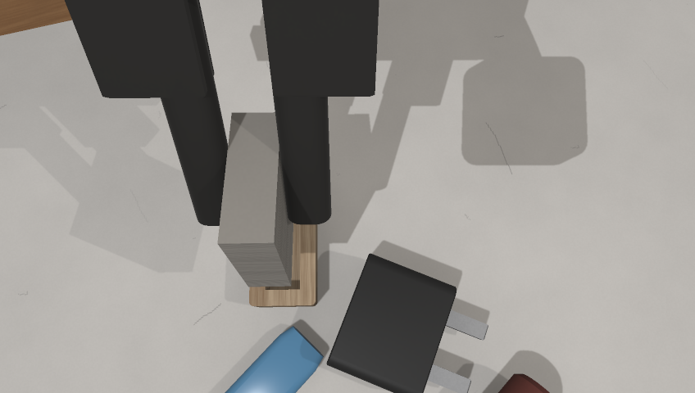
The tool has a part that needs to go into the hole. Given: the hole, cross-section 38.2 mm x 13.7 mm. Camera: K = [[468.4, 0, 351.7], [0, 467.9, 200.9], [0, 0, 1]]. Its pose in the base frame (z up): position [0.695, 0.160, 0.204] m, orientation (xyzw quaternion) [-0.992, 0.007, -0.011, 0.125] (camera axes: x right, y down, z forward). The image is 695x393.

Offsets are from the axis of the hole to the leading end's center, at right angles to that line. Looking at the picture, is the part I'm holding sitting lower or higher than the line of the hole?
lower
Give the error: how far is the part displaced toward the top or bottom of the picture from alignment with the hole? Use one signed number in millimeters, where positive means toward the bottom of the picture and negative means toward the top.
+2.0 mm
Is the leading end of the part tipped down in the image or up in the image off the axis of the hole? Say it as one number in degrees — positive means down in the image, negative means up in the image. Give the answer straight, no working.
11
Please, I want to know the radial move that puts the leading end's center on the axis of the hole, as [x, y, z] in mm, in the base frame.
[-0.9, 2.0, 0.0]
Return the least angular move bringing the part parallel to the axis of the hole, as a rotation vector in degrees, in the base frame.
[11, 0, 0]
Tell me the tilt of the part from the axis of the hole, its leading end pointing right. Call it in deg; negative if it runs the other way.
0
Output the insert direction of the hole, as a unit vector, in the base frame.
[0.00, 0.00, -1.00]
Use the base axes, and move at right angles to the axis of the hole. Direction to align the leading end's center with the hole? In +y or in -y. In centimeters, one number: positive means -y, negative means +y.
-0.20
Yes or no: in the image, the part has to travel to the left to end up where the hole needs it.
Yes
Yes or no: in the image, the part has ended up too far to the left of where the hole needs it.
No
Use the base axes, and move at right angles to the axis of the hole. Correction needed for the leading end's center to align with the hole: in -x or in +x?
-x
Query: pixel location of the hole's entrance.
(283, 241)
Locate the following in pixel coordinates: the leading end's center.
(273, 230)
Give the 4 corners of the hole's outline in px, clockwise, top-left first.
(267, 196), (300, 196), (299, 289), (265, 290)
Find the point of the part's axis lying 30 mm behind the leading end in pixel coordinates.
(257, 189)
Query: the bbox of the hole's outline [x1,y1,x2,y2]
[265, 196, 300, 290]
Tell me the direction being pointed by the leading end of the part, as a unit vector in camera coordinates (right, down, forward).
[-0.01, 0.43, 0.90]
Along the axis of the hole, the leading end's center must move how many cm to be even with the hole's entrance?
Unclear from nearly end-on: roughly 2.40 to 4.40 cm. A side view would help.
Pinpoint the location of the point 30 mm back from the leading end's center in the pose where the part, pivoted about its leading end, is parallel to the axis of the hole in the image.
(256, 209)
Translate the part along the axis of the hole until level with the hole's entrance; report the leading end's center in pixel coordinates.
(285, 246)
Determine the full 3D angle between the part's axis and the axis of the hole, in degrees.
11°
